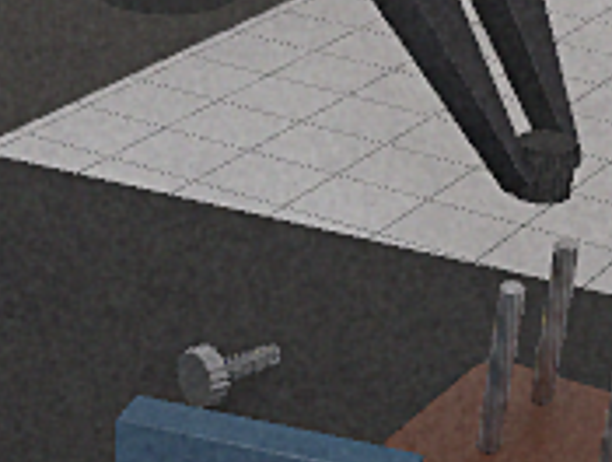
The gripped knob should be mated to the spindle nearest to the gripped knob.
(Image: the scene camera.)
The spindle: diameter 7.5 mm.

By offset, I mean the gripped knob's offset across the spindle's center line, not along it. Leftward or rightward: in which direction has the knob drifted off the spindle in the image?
Rightward
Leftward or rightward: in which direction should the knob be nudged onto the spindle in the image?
Leftward
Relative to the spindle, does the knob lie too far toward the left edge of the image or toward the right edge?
It lies too far toward the right edge.
